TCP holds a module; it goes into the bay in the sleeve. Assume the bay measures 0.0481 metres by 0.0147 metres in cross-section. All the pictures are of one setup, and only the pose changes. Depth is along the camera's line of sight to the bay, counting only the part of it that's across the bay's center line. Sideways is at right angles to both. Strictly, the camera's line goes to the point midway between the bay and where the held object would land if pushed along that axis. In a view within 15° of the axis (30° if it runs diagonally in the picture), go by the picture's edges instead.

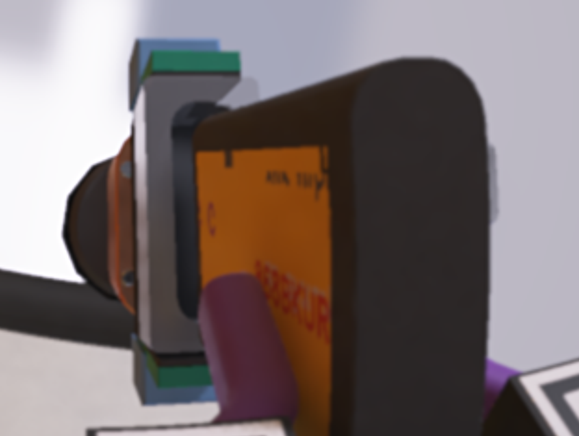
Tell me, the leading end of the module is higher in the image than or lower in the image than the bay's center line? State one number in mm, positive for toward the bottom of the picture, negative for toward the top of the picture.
7.3
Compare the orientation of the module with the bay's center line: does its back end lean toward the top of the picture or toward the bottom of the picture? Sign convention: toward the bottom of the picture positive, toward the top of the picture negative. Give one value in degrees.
11

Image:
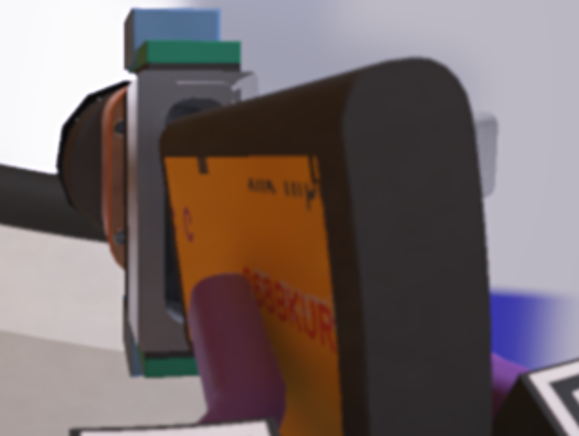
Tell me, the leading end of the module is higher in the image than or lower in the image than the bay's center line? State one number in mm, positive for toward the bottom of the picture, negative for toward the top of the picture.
3.8
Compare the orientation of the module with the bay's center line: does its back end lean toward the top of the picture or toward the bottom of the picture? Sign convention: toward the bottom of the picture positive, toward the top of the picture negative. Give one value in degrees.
0

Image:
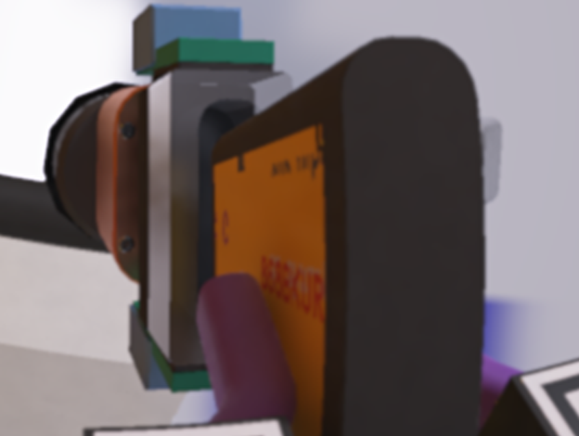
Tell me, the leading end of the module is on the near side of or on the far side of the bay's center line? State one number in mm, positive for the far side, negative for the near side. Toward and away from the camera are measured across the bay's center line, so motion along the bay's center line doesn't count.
2.6
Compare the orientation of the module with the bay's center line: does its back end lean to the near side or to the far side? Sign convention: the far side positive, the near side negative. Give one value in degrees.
-8

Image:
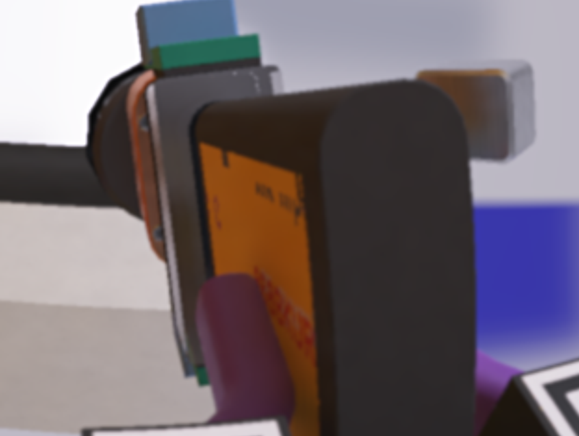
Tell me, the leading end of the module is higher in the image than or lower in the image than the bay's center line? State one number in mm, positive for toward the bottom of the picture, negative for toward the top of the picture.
-0.3
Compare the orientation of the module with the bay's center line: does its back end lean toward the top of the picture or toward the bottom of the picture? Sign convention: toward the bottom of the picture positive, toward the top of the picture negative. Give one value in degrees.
0

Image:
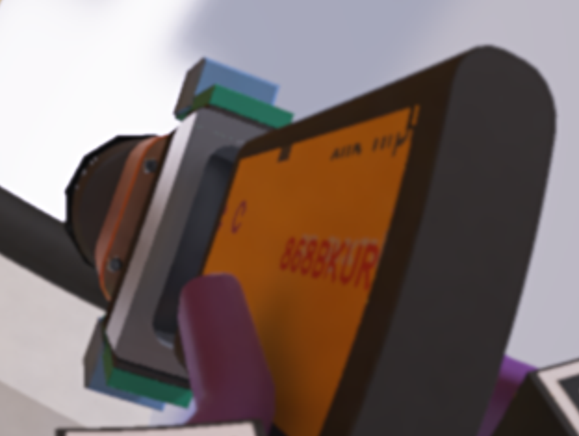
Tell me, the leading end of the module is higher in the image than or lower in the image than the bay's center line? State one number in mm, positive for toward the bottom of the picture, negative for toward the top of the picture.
0.2
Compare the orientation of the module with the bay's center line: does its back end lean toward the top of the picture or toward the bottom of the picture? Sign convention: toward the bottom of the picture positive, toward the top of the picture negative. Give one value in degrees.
0

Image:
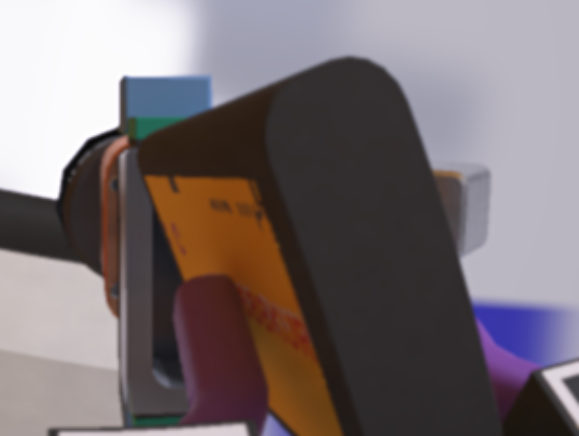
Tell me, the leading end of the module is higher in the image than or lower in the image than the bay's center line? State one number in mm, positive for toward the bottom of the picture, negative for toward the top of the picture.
-10.8
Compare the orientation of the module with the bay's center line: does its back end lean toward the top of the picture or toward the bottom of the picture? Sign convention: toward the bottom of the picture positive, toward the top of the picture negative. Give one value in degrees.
0

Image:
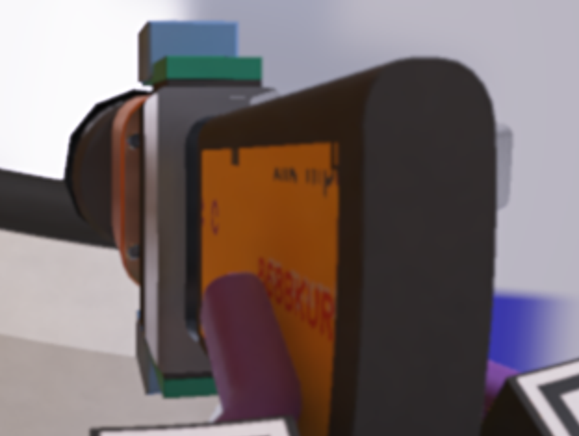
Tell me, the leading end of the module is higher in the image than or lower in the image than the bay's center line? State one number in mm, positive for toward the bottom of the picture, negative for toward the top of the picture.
0.0
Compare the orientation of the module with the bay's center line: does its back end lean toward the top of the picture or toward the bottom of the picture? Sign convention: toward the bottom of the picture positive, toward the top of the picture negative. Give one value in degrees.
0
